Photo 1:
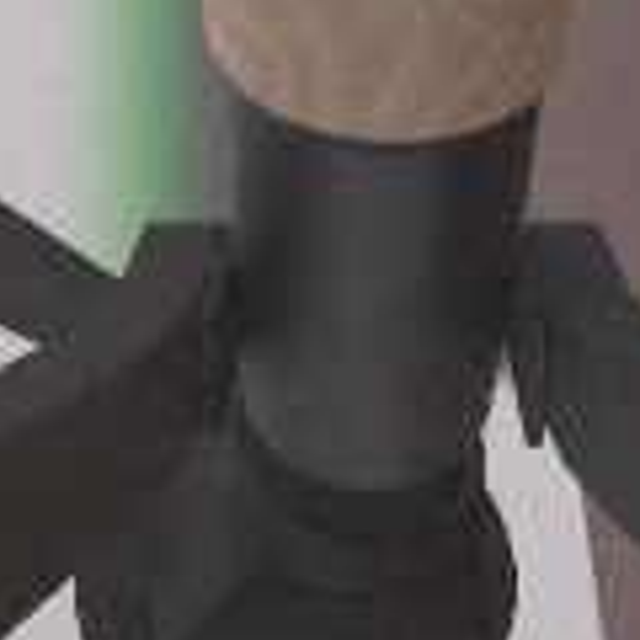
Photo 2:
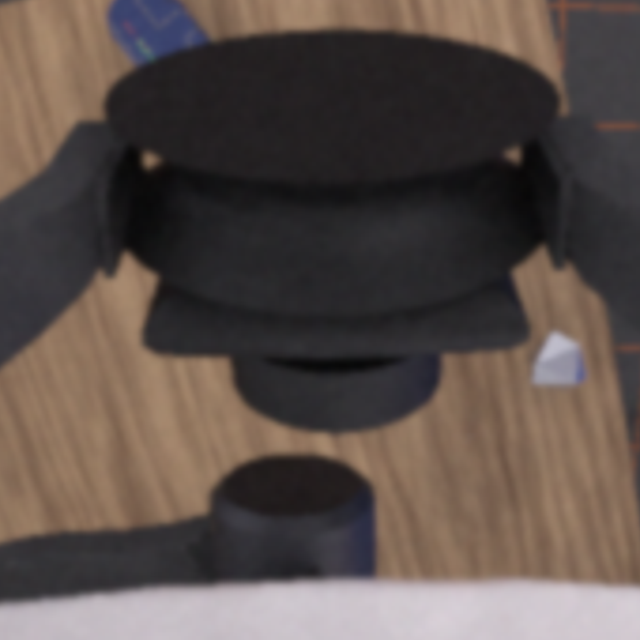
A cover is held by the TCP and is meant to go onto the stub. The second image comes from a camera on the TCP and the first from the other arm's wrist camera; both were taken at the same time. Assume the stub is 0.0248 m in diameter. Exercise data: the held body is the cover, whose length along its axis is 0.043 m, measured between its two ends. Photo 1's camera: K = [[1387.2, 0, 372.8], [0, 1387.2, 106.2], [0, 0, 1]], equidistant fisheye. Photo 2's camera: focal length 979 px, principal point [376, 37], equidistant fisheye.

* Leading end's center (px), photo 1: [361, 436]
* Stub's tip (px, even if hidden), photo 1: [367, 395]
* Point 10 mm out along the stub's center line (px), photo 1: [365, 450]
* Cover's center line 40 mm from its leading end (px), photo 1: [286, 594]
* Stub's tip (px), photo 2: [291, 483]
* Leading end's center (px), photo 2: [336, 370]
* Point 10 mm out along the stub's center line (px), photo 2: [288, 424]
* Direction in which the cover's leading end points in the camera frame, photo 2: [0.00, 0.96, 0.27]
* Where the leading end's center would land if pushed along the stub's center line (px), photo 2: [340, 481]
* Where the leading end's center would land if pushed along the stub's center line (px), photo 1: [366, 338]

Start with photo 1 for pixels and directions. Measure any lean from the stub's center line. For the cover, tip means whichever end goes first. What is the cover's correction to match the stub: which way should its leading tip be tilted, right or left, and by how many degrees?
Left, 13.2 degrees

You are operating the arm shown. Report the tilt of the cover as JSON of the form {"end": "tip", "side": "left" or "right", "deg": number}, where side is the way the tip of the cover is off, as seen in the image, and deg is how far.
{"end": "tip", "side": "right", "deg": 13.2}

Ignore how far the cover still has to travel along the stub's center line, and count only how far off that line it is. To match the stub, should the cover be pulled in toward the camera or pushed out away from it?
Pulled in

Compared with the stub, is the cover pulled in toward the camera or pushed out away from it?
Pushed out

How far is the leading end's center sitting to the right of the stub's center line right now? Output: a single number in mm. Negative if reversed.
0
